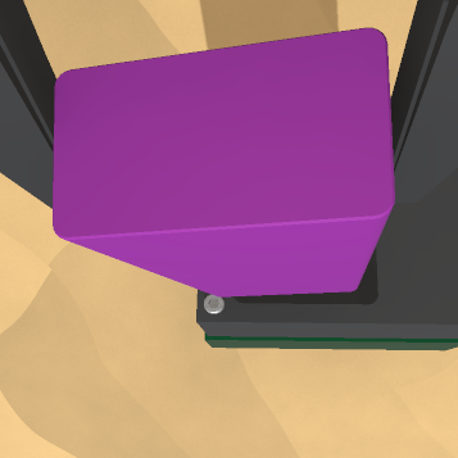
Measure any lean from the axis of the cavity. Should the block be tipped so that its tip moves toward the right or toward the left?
Its tip should move toward the left.
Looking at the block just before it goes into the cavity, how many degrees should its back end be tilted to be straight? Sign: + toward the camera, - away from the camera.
-9.5°
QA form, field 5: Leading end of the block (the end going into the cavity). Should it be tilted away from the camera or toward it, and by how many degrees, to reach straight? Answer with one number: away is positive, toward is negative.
-9.5°
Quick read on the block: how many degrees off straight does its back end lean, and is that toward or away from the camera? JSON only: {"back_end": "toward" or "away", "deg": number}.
{"back_end": "toward", "deg": 9.5}
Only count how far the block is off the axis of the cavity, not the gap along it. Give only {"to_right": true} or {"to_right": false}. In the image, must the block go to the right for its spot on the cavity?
{"to_right": true}
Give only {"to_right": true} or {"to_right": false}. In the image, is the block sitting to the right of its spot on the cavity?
{"to_right": false}
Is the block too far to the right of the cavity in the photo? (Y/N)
N
